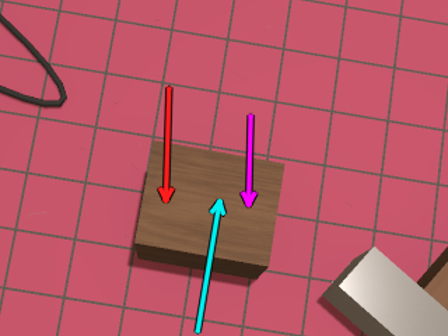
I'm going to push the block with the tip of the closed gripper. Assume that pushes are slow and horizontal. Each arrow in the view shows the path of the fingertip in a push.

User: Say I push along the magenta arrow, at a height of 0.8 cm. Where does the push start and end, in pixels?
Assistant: From [250, 115] to [248, 204]

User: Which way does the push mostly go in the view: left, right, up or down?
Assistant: down

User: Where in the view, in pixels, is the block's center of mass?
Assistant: [207, 213]

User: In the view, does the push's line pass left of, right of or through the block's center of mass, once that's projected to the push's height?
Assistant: Right of it

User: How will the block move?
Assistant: It slides, and turns clockwise by about 35° (seen from above).
